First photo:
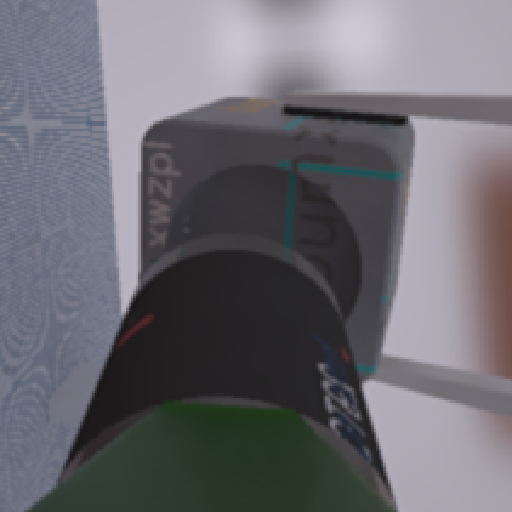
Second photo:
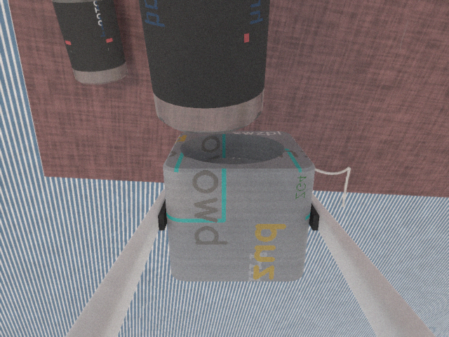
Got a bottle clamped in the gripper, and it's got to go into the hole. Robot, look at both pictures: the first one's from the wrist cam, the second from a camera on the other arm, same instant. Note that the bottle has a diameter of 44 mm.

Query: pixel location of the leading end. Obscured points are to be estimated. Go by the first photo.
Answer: [233, 331]
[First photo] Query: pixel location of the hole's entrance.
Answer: [258, 264]
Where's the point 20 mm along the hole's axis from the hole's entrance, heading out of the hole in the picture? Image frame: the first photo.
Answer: [232, 297]
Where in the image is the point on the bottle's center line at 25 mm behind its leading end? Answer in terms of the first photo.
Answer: [229, 397]
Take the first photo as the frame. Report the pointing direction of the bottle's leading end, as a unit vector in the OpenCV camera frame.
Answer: [0.05, -0.29, 0.95]
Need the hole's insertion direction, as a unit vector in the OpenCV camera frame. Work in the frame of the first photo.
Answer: [0.32, -0.26, 0.91]
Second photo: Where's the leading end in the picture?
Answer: [209, 110]
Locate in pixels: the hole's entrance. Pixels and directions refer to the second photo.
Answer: [232, 146]
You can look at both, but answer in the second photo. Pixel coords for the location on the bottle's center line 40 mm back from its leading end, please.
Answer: [205, 3]
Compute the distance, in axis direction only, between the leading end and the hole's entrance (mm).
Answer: 15.6 mm
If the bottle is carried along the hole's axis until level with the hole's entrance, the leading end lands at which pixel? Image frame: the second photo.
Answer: [210, 146]
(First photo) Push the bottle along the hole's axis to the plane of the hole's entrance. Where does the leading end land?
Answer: [253, 303]
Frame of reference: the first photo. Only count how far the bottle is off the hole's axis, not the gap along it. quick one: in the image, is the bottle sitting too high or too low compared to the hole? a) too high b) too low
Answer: b
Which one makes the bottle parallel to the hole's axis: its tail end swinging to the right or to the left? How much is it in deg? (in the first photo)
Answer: Left, 15.7°
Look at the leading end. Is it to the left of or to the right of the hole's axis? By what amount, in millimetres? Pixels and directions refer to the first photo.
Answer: Left, 1.1 mm
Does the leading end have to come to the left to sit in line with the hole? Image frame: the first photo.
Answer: No
